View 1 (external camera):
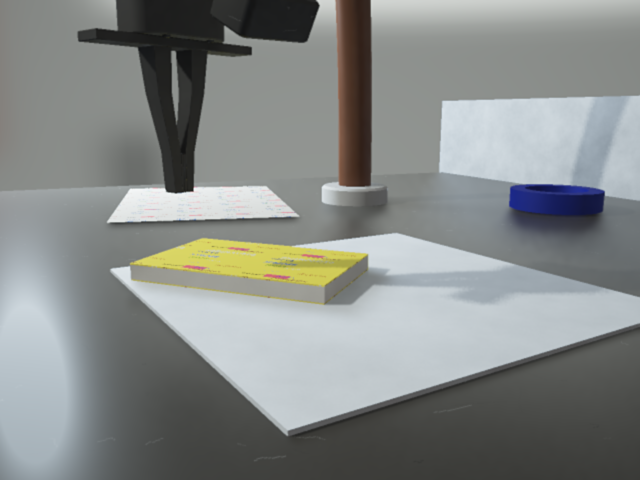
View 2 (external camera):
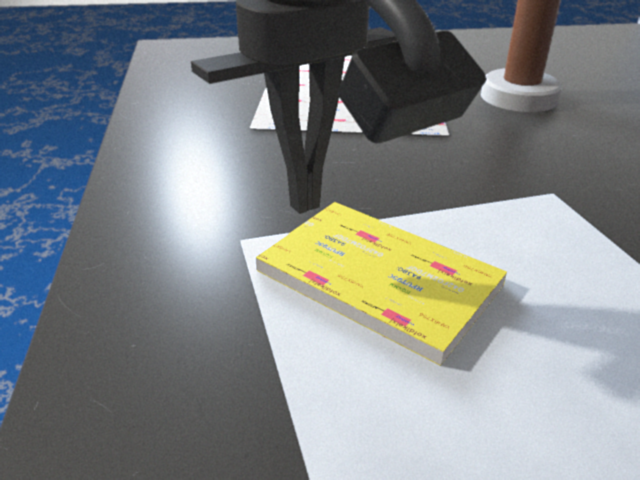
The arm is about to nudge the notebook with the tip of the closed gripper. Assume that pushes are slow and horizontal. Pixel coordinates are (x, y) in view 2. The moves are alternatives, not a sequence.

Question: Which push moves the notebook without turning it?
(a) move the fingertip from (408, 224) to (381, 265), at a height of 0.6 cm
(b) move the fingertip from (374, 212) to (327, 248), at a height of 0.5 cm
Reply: (a)

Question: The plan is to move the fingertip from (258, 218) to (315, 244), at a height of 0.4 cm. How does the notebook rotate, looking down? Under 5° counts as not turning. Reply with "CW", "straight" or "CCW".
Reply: straight

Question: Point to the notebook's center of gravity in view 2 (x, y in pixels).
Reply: (379, 271)

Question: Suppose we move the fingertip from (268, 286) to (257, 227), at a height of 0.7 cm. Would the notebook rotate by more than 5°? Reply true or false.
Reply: true

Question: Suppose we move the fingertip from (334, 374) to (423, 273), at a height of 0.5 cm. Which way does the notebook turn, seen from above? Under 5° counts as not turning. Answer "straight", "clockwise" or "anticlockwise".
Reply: anticlockwise

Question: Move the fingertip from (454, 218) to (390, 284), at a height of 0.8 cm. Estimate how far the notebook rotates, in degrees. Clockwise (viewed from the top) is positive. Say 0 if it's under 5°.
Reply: 26

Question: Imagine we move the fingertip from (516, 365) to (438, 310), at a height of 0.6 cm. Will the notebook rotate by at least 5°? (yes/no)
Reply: no

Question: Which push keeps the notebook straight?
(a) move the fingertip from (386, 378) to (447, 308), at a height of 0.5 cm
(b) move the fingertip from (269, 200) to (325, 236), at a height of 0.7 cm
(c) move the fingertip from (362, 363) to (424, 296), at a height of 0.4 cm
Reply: (b)

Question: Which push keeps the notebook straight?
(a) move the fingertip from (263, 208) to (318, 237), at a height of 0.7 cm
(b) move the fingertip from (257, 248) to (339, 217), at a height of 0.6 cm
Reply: (a)
